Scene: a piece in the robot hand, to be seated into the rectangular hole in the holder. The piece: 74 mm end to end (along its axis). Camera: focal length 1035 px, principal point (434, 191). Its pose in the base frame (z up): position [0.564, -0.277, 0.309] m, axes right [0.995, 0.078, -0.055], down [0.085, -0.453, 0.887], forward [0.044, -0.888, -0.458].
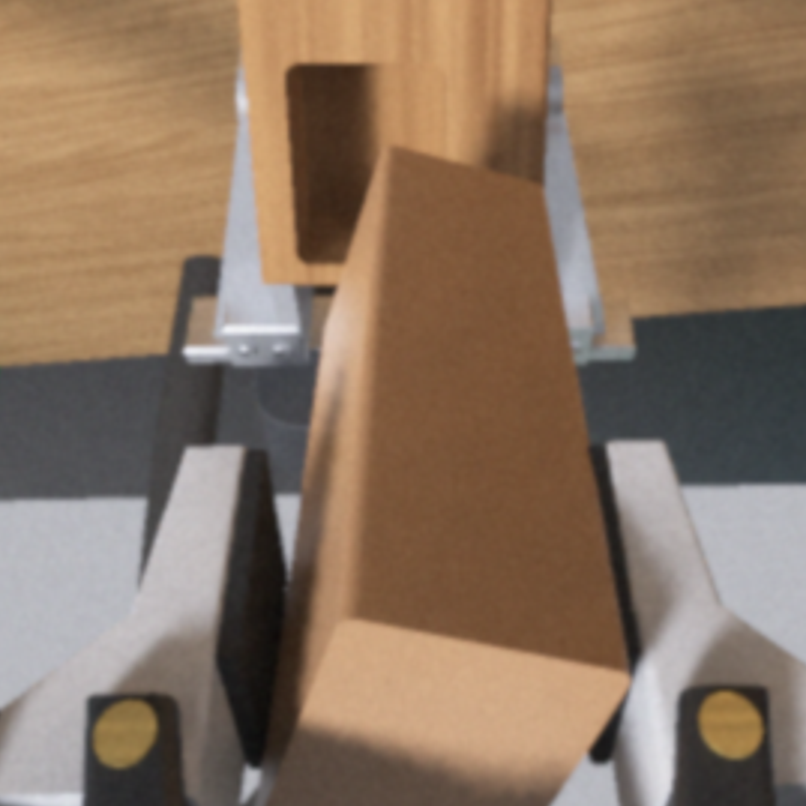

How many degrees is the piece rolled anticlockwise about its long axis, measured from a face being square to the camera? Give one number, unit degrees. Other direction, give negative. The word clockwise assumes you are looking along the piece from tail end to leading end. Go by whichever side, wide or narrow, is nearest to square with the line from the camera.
-16
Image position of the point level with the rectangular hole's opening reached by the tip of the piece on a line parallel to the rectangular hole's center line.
(430, 188)
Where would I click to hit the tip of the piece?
(430, 262)
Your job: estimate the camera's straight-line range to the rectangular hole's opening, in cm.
17.2 cm
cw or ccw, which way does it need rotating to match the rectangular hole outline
ccw
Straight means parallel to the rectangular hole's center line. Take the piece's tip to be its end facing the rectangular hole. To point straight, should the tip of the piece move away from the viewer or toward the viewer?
away
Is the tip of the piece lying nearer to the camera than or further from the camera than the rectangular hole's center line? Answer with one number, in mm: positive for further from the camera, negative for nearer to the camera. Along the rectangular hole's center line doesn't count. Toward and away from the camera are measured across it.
2.9
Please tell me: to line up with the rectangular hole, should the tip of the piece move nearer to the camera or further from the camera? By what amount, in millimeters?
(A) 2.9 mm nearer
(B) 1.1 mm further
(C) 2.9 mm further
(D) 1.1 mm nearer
A
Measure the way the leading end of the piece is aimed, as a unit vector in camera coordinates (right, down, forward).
[0.00, -0.51, 0.86]
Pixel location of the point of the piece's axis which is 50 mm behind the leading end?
(428, 540)
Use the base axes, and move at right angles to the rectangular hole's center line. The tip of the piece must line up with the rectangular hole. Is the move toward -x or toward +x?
-x
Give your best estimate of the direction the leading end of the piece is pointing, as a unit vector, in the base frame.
[0.00, -0.53, -0.85]
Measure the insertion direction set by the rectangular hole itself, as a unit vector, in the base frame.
[0.00, -0.62, -0.78]
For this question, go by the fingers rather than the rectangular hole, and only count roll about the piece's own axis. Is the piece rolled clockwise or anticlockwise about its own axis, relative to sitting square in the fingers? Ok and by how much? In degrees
Clockwise, 17°
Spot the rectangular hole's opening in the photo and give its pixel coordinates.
(368, 168)
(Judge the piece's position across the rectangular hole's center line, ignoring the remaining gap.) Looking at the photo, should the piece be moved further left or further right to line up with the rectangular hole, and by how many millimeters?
Further left, 10.5 mm
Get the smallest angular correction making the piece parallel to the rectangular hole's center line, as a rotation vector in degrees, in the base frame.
[-6, 0, 0]
